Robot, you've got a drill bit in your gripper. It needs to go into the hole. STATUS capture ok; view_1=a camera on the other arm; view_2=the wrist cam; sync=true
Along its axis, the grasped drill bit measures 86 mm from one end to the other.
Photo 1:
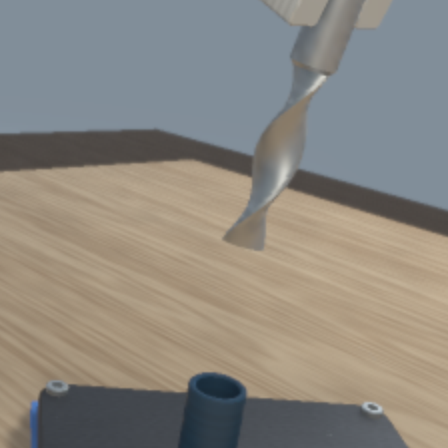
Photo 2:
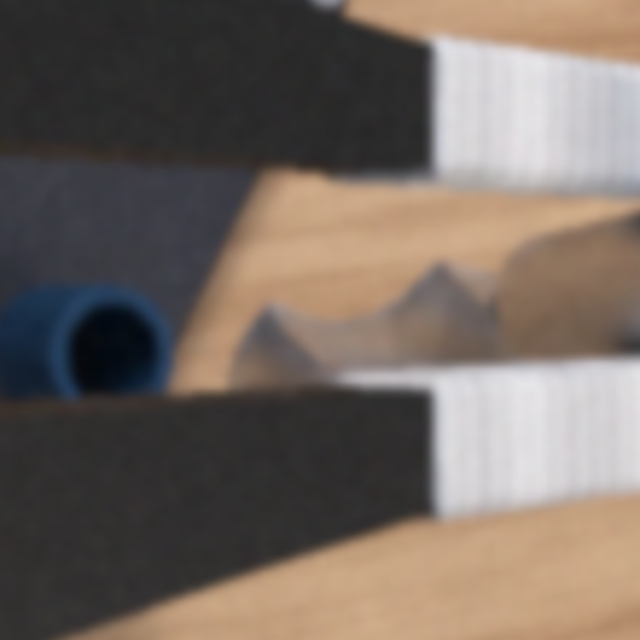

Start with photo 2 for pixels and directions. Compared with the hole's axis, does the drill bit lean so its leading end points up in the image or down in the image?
down

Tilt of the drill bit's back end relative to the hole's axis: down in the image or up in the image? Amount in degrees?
up, 8.4 degrees

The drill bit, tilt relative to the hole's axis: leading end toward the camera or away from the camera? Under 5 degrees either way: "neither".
toward

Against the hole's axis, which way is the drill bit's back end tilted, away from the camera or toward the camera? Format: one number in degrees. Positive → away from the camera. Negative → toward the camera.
6.2
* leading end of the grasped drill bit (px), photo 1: [242, 244]
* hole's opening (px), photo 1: [218, 386]
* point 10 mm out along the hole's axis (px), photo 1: [224, 352]
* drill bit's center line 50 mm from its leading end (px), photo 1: [315, 57]
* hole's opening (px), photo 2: [114, 356]
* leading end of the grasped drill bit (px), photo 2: [252, 368]
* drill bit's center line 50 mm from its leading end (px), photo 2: [562, 302]
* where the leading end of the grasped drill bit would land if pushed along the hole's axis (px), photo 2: [113, 356]
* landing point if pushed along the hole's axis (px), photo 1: [217, 386]
